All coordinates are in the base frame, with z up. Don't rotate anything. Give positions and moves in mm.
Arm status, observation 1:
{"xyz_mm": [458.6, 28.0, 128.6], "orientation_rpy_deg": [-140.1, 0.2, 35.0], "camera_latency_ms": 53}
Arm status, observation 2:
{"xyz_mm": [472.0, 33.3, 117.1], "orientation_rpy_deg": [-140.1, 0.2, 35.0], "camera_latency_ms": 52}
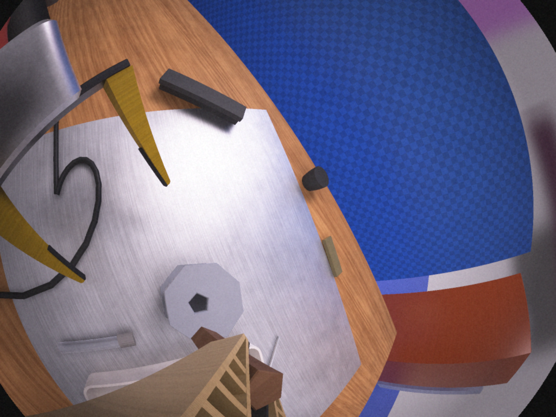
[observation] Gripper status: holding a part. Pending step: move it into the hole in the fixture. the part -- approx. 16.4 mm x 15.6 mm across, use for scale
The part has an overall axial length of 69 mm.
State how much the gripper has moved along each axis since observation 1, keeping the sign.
[13.4, 5.3, -11.5]

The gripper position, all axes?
[472.0, 33.3, 117.1]
